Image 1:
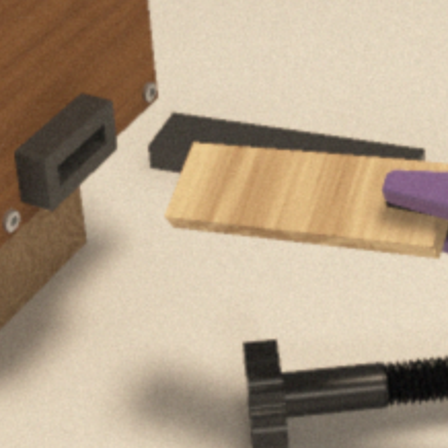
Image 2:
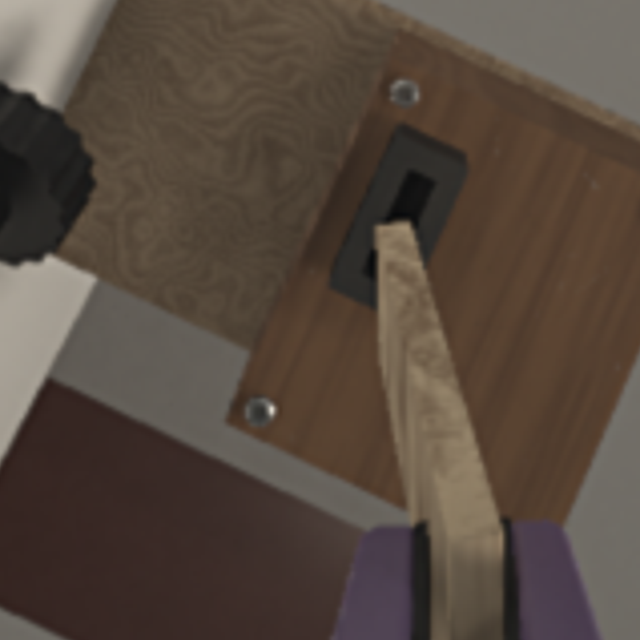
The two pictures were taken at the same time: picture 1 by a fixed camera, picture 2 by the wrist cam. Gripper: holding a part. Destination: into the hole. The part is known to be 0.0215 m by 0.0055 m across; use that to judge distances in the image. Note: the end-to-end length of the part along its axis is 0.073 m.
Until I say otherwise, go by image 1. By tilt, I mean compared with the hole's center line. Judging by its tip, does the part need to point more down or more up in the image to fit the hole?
up

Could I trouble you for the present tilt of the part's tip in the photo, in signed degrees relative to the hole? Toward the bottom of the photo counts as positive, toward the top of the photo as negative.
+7.6°

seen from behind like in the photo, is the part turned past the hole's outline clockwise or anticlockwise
anticlockwise

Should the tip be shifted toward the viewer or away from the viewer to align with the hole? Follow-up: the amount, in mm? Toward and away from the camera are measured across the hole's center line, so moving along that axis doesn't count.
away, 0.9 mm

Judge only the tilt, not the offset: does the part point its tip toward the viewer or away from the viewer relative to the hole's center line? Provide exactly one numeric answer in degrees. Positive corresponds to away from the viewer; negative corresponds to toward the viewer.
+6.1

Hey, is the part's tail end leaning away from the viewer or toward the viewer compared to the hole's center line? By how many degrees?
toward, 6.1 degrees
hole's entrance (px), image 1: [82, 154]
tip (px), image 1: [183, 184]
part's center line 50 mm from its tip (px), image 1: [357, 201]
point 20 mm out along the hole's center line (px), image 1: [145, 171]
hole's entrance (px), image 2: [398, 227]
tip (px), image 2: [394, 288]
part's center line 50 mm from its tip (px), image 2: [441, 489]
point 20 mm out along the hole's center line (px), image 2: [394, 267]
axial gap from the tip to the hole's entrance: 32.0 mm
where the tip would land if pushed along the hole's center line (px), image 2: [401, 221]
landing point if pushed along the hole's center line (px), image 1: [79, 157]

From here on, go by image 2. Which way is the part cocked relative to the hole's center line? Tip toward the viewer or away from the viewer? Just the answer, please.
toward

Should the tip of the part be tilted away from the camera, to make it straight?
Yes
